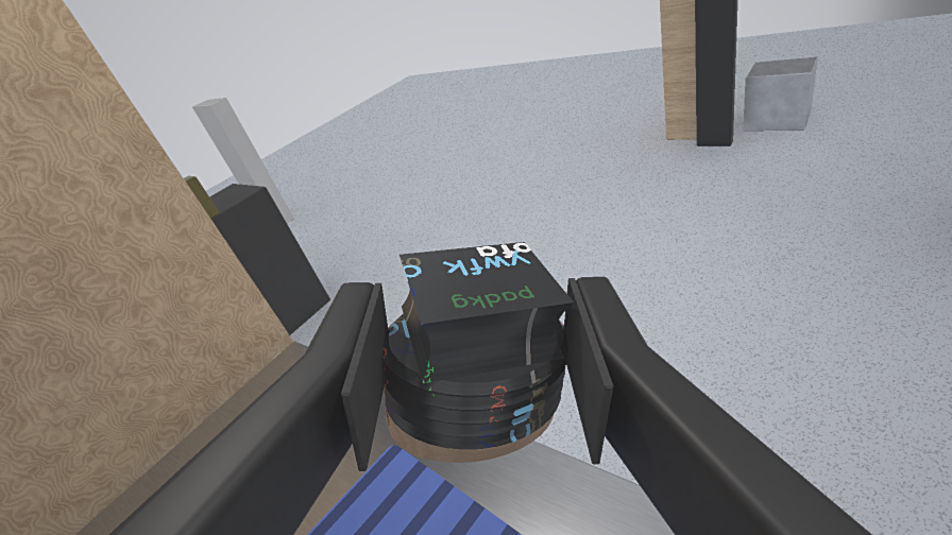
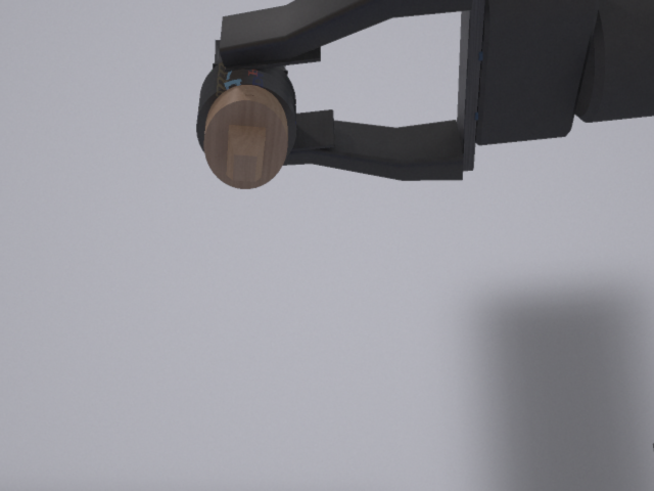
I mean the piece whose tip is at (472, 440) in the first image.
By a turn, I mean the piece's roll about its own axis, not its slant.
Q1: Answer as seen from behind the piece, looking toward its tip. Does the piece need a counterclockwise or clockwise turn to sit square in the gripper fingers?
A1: clockwise

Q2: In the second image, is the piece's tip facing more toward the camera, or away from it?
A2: toward

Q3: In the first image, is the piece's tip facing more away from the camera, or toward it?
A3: away
